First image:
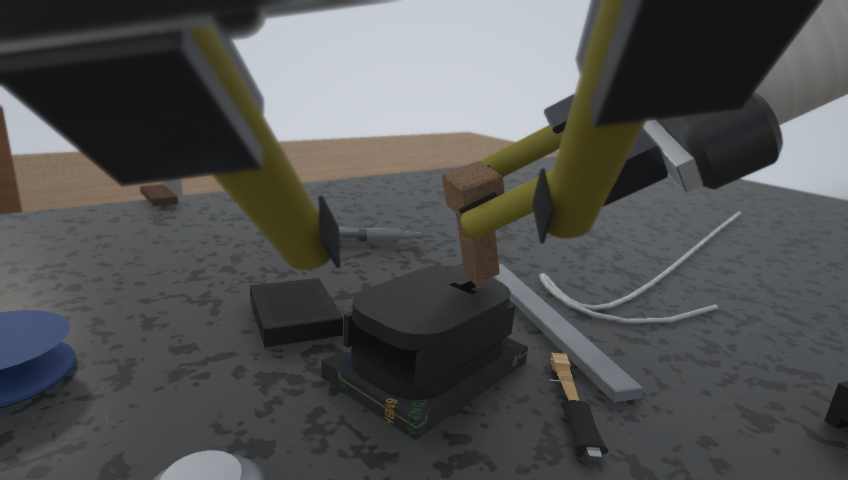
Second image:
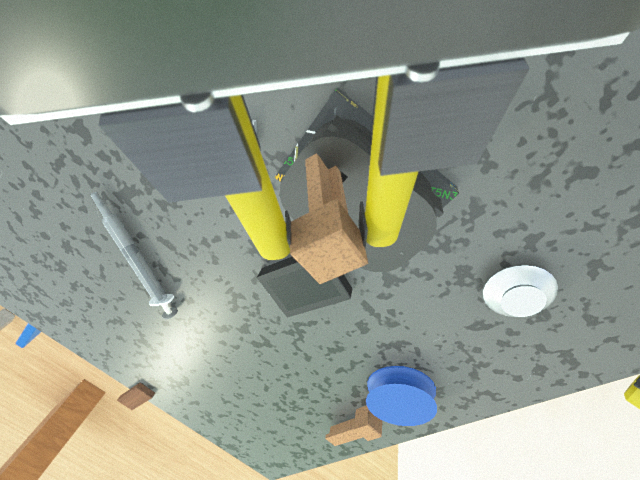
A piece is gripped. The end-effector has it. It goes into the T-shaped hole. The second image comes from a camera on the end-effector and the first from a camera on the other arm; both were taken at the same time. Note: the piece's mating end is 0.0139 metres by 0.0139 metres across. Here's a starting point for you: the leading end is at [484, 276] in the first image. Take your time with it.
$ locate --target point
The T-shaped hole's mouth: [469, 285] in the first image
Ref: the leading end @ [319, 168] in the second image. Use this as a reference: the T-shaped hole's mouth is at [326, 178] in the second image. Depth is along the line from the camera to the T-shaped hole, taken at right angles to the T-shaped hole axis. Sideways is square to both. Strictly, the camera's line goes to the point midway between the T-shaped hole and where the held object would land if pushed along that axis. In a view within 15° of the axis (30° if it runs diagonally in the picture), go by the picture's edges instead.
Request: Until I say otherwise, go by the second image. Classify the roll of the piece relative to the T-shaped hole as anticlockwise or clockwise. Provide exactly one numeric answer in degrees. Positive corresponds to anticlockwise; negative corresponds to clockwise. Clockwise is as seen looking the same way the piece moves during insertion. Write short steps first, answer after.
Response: Across its leading end, its midline runs from [305, 175] to [332, 160]
Matched to the T-shaped hole, that would run from [310, 179] to [328, 156]
So it's rolled about 25° clockwise
Final answer: -25
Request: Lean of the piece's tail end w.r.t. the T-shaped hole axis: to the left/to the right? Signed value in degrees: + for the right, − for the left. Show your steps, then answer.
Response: Leading end at [319, 168]
50 mm back along its center line: [328, 248]
If it were straight, that would be at [288, 223]
The difference has a component of 47.4 px to the right
At about 2.97 px/mm, that's 47.4 / 2.97 = 16.0 mm
Its tail end leans asin(16.0 / 50) = 19° that way, so its leading end points to the left
Final answer: 19
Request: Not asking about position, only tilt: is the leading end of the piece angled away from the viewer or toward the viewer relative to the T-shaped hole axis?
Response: toward
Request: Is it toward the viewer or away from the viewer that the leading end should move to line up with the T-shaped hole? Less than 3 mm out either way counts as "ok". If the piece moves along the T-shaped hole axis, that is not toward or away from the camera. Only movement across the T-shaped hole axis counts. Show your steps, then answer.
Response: The second image: leading end at [319, 168], T-shaped hole at [326, 178]
The first image: leading end at [484, 276], T-shaped hole at [469, 285]
Let g be the gap along the axis, d the offset away from the second image's camera, and s the offset to the right in the second image
s ≈ -5.1 mm
In the second image it looks -2.8 mm out along the axis: 0.43 g + 0.9 d + 0.03 s = -2.8
In the first image it looks 5.3 mm out along the axis: 0.92 g + 0.16 d - 0.37 s = 5.3
Solving: g = 4.6 mm, d = -5.1 mm
Final answer: away
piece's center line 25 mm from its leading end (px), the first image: [478, 233]
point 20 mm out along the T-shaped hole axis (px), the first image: [473, 246]
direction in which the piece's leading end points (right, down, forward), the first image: [0.16, 0.83, 0.54]
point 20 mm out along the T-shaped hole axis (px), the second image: [317, 197]
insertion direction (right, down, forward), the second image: [0.20, -0.54, 0.82]
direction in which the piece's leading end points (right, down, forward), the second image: [-0.07, -0.71, 0.70]
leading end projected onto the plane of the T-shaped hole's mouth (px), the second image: [321, 164]
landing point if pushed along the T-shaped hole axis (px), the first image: [483, 284]
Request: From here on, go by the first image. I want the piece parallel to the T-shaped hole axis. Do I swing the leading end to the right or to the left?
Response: left
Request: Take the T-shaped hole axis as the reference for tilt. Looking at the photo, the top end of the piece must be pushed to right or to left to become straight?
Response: right
